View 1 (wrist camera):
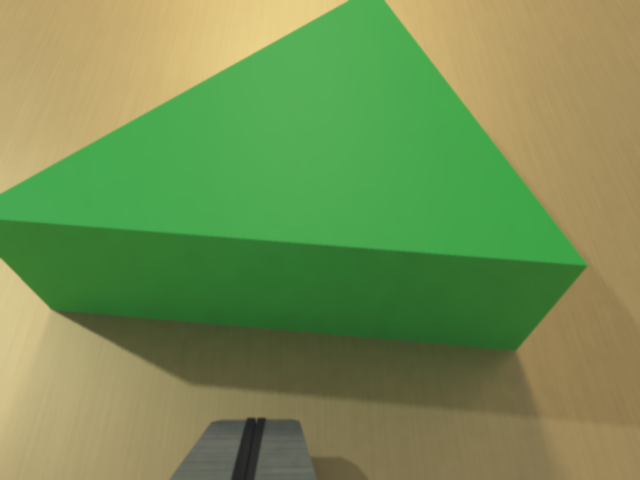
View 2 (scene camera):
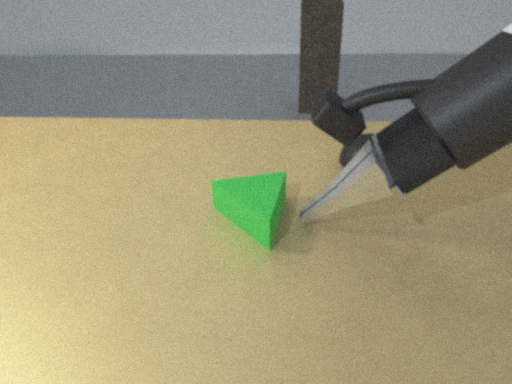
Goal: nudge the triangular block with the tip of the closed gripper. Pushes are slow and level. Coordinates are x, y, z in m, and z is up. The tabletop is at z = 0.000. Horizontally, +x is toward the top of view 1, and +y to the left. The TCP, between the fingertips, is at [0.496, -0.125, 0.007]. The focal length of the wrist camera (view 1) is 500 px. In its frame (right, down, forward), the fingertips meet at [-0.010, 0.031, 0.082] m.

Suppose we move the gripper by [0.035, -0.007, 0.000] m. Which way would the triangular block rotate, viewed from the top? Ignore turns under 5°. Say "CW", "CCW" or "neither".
neither
